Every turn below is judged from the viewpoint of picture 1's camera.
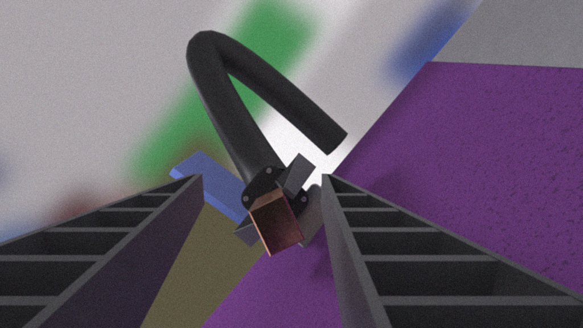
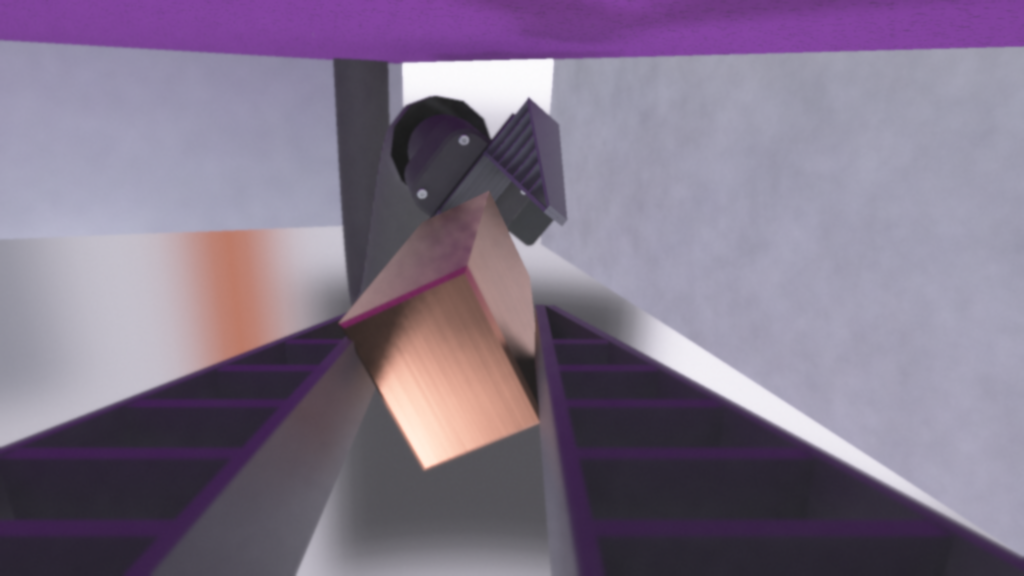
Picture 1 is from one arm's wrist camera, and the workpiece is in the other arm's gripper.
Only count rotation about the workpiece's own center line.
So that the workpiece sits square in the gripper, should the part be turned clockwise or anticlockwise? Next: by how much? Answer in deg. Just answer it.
25° anticlockwise
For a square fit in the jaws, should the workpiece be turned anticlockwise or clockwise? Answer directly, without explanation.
Anticlockwise
